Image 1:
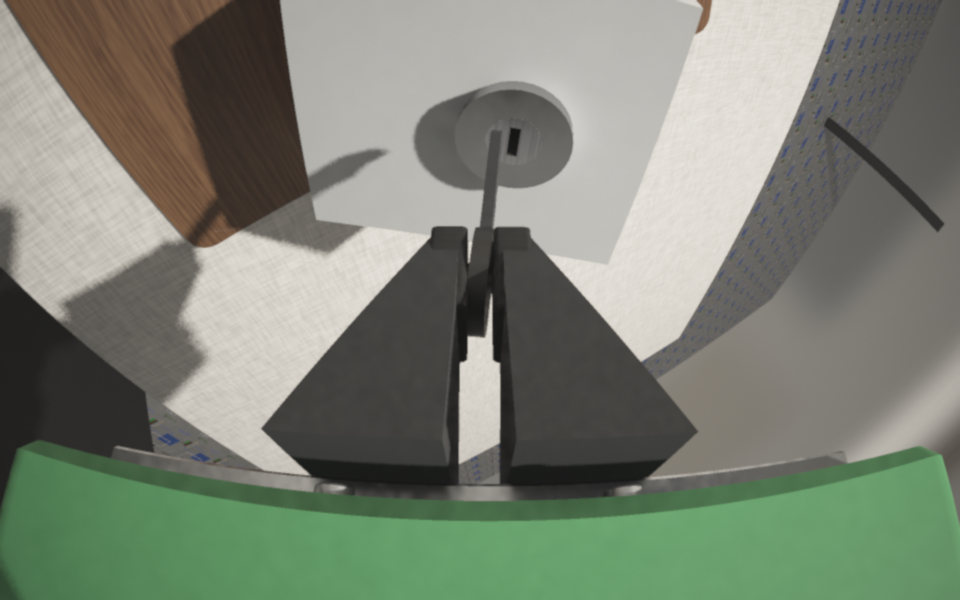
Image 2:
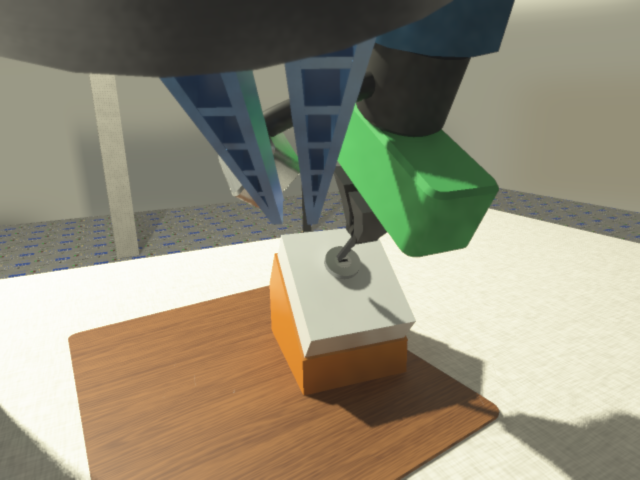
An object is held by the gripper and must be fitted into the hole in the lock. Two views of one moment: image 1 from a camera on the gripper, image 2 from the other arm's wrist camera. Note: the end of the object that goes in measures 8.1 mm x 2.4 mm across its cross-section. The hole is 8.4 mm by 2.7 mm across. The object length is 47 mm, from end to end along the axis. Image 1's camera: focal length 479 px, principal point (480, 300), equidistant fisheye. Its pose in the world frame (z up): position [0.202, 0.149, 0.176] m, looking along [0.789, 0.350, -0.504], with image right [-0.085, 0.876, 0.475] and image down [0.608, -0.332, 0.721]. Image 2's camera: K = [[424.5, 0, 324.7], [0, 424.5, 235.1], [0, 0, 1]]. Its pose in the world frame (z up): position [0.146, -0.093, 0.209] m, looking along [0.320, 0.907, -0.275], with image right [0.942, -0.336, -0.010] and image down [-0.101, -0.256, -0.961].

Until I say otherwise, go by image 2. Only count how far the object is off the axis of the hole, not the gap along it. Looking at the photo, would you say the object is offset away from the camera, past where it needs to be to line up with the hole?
No
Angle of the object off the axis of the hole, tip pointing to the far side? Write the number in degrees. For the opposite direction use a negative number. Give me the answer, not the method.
-13.5
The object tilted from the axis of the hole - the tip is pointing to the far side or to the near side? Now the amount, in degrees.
13.5 deg to the near side
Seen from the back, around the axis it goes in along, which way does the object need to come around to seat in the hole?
Clockwise
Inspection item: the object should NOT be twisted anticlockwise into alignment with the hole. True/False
True
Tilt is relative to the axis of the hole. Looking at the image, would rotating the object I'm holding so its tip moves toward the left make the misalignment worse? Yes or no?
Yes
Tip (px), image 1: (497, 133)
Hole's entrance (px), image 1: (513, 142)
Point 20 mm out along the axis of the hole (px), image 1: (505, 191)
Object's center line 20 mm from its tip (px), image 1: (489, 208)
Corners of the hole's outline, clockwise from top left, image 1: (510, 127), (521, 129), (516, 156), (506, 154)
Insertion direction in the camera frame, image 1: [0.14, -0.78, 0.61]
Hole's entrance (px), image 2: (343, 260)
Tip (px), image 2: (338, 260)
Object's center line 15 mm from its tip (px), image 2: (348, 247)
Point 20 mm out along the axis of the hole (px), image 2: (348, 245)
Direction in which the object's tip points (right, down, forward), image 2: [-0.47, 0.67, 0.58]
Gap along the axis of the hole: 7.9 mm
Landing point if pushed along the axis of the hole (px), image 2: (336, 265)
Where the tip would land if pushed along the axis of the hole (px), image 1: (500, 116)
